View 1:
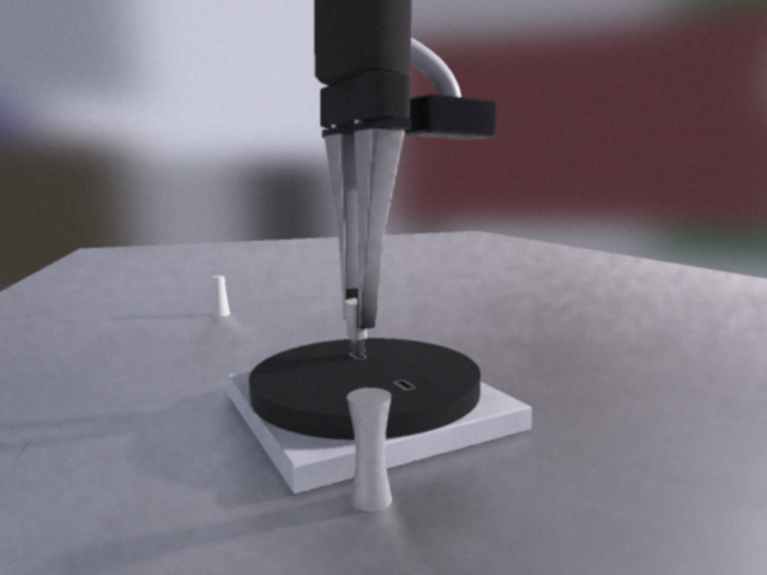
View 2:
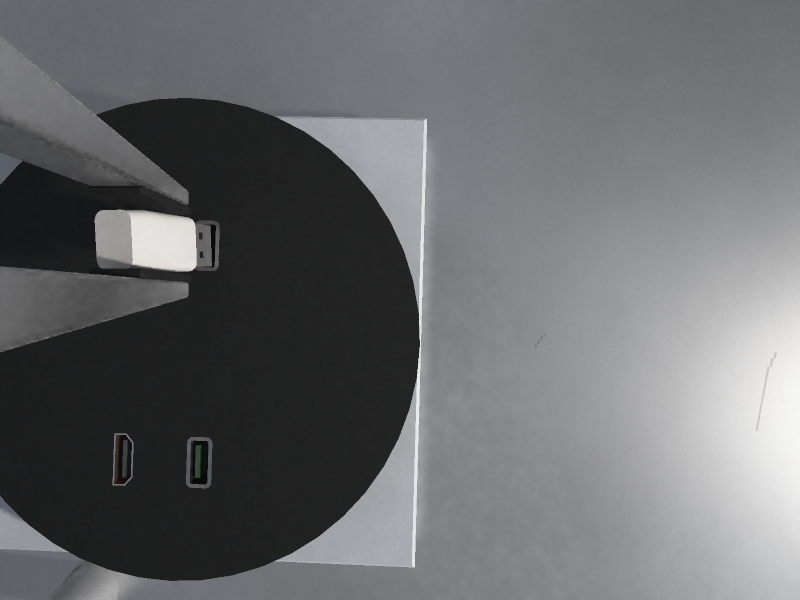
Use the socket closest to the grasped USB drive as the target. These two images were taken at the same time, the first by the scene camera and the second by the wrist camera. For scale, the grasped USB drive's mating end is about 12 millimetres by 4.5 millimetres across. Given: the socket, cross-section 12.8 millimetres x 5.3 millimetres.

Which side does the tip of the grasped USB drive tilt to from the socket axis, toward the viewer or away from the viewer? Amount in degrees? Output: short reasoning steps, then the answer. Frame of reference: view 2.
If it were straight, the grasped USB drive would be seen about 25° from end-on
It's seen about 30° from end-on
Its back end leans 30 - 25 = 5° away from the viewer, so its tip points toward the viewer
So: 5° toward
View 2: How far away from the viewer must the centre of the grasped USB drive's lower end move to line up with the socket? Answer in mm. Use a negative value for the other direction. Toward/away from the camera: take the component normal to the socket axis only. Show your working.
View 2: tip at (204, 246), socket at (206, 245)
View 1: tip at (358, 353), socket at (357, 355)
Let g be the gap along the axis, d the offset away from view 2's camera, and s the offset downward in view 2
s ≈ 0.3 mm
In view 2 it looks 0.5 mm out along the axis: 0.42 g + 0.91 d = 0.5
In view 1 it looks 1.7 mm out along the axis: 0.95 g - 0.05 d - 0.3 s = 1.7
Solving: g = 1.9 mm, d = -0.3 mm
So: 0.3
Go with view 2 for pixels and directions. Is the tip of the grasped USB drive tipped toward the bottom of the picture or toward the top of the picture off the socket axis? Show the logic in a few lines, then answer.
Tip at (204, 246)
30 mm back along its center line: (135, 241)
If it were straight, that would be at (148, 229)
The difference has a component of 14.7 px toward the bottom of the picture
At about 4.31 px/mm, that's 14.7 / 4.31 = 3.4 mm
Its back end leans asin(3.4 / 30) = 7° that way, so its tip points toward the top of the picture
So: Up
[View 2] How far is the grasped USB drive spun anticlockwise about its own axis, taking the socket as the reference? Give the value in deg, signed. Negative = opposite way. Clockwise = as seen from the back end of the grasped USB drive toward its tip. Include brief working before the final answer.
Across its tip, its midline runs from (203, 225) to (205, 266)
Matched to the socket, that would run from (204, 225) to (204, 266)
So it's rolled about 2° anticlockwise
So: 2
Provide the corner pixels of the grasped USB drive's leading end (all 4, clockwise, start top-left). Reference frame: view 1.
(351, 351), (357, 349), (365, 355), (359, 357)
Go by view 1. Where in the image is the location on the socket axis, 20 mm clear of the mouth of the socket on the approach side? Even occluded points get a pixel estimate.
(357, 327)
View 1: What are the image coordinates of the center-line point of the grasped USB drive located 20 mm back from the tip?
(356, 325)
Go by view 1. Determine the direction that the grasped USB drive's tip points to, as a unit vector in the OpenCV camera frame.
[0.06, 0.95, 0.31]
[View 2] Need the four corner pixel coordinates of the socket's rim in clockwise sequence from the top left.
(198, 224), (216, 224), (214, 267), (197, 267)
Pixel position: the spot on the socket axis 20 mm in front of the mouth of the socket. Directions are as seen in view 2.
(172, 235)
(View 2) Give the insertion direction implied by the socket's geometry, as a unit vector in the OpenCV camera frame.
[0.03, 0.01, 1.00]
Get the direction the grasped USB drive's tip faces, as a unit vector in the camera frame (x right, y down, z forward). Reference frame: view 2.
[0.13, -0.07, 0.99]
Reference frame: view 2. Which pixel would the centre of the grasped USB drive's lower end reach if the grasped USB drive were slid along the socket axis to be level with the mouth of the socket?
(207, 247)
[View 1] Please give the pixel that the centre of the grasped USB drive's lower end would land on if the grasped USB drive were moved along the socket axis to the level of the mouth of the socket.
(358, 355)
